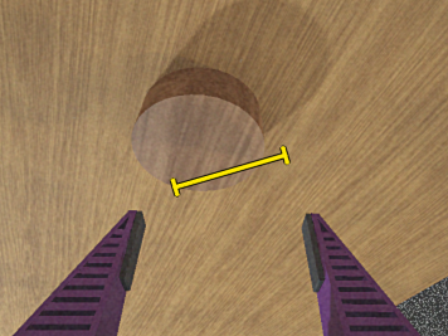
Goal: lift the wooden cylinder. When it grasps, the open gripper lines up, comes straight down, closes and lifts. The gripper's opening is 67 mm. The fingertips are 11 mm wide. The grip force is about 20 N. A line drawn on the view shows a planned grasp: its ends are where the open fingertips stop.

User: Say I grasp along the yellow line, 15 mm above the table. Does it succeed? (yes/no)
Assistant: no
